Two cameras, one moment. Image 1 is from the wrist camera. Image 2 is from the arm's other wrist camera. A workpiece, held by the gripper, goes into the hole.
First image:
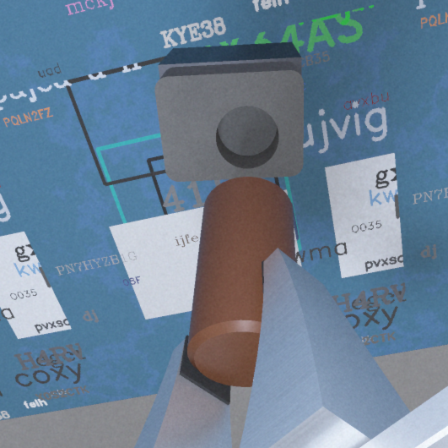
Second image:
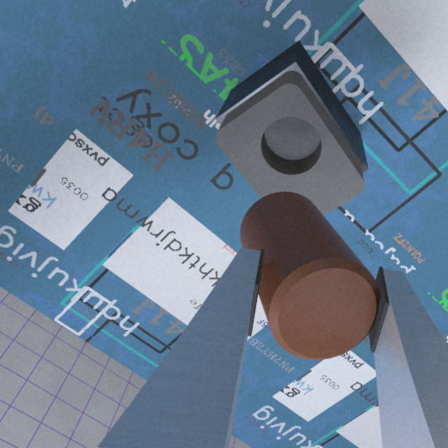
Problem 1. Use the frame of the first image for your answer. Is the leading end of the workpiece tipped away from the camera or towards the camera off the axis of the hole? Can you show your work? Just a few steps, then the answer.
If it were straight, the workpiece would be seen about 24° from end-on
It's seen about 41° from end-on
Its rear end leans 41 - 24 = 17° away from the camera, so its leading end points towards the camera
Answer: towards

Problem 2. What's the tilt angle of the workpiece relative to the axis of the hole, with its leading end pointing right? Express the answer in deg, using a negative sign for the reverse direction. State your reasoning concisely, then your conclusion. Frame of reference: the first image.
Leading end at [248, 209]
50 mm back along its center line: [245, 327]
If it were straight, that would be at [248, 286]
The difference has a component of 4.4 px left
At about 3.72 px/mm, that's 4.4 / 3.72 = 1.2 mm
Its rear end leans asin(1.2 / 50) = 1° that way, so its leading end points right
Answer: +1
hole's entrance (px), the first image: [247, 138]
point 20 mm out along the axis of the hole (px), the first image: [247, 150]
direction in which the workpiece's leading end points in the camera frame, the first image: [0.02, -0.74, 0.68]
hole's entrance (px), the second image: [291, 146]
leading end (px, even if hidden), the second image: [281, 230]
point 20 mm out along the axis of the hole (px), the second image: [289, 161]
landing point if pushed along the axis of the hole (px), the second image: [291, 146]
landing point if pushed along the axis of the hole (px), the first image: [247, 138]

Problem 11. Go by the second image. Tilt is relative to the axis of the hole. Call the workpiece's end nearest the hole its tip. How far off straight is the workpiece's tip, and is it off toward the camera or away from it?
10°, away from the camera
